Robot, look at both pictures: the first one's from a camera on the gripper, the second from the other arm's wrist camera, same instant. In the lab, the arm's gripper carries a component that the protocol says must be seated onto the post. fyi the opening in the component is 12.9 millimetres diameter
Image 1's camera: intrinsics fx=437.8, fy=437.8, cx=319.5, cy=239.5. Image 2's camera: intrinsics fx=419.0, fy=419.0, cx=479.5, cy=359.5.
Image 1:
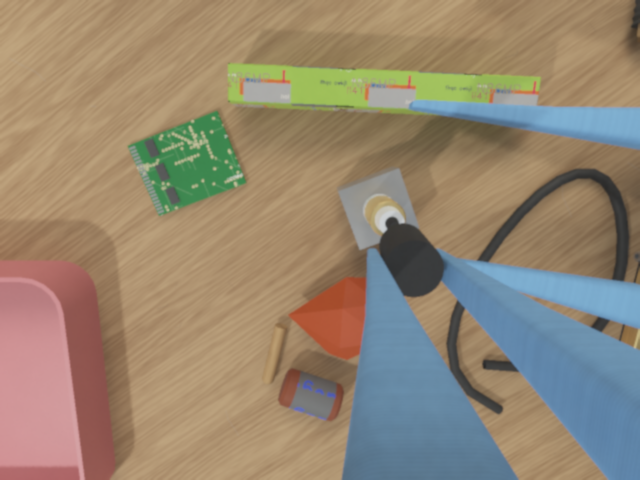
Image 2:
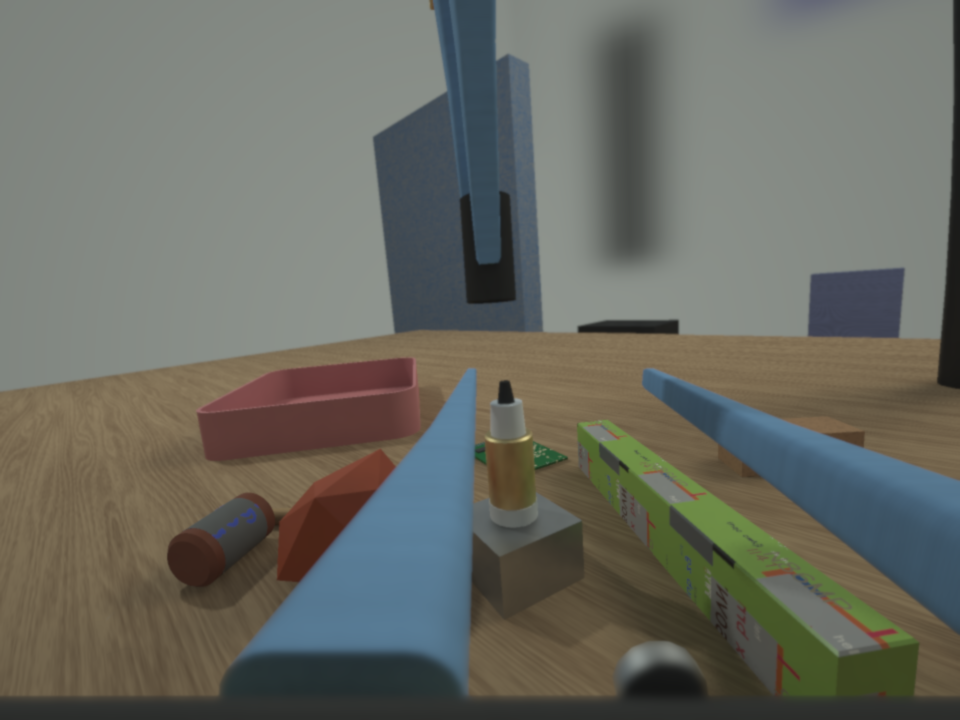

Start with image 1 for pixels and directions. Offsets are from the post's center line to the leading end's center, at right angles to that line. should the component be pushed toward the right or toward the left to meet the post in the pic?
toward the right
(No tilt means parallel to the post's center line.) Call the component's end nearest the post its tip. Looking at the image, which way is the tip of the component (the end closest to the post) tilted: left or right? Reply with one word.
right
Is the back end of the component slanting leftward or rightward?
It slants leftward.
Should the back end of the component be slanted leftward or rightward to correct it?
It should be slanted rightward.
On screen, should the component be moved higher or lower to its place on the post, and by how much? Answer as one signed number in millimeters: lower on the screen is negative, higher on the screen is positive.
+2.2 mm
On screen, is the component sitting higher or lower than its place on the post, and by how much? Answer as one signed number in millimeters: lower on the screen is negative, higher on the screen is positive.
-2.2 mm
